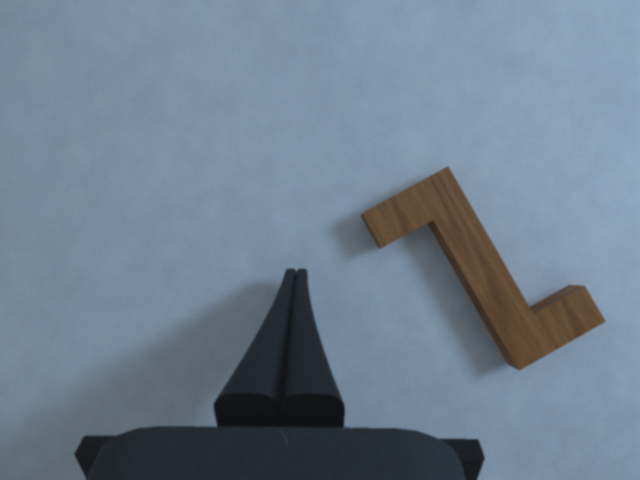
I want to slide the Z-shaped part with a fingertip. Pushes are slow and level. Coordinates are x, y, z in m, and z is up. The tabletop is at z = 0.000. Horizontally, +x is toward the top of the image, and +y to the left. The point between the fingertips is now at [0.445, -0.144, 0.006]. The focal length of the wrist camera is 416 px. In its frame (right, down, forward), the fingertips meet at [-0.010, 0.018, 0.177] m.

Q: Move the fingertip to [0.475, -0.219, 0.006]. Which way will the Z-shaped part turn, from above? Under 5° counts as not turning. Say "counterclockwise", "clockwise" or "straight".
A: clockwise
